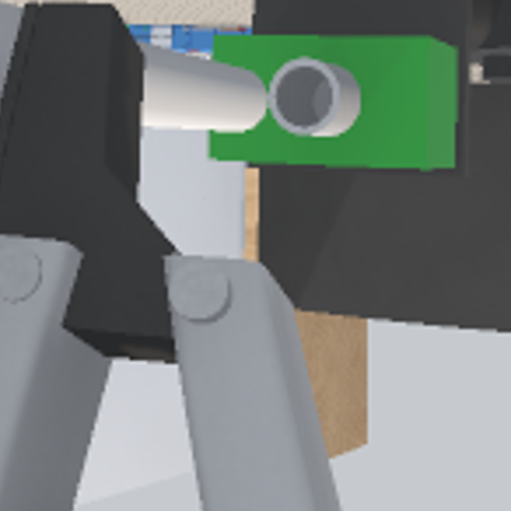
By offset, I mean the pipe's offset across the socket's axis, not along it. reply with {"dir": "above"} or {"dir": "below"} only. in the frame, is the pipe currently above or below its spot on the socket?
{"dir": "below"}
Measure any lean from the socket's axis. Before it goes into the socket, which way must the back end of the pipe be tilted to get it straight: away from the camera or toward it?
The back end must be tilted 9° away from the camera.
